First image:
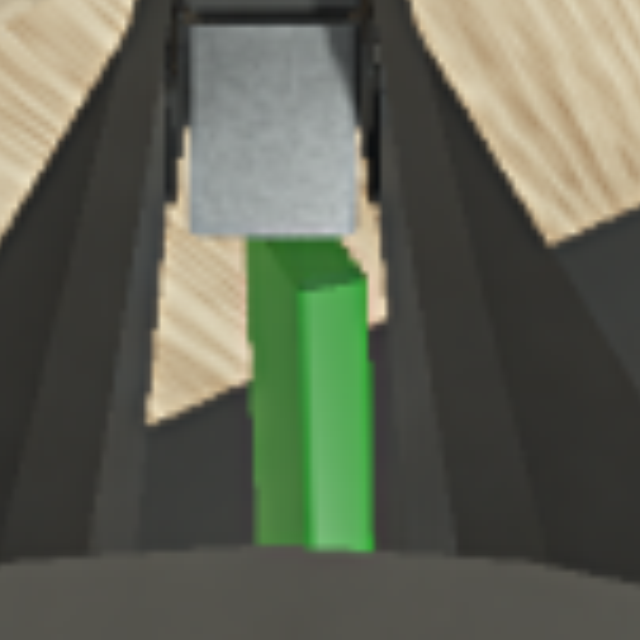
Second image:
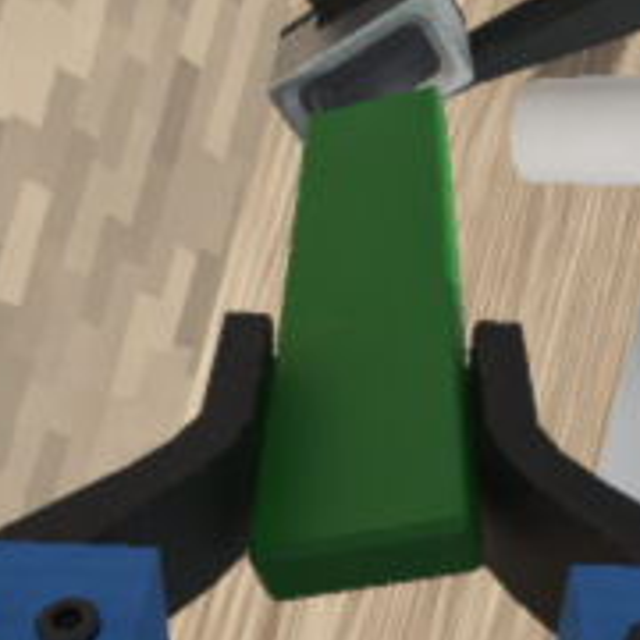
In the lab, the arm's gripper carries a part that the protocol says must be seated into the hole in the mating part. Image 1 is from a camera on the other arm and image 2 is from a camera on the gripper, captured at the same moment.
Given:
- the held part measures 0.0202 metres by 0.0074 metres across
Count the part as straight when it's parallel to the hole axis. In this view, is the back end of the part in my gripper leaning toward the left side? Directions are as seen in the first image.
No

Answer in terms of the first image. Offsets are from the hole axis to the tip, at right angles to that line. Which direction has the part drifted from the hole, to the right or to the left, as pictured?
It has drifted to the right.

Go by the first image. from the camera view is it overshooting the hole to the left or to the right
to the right
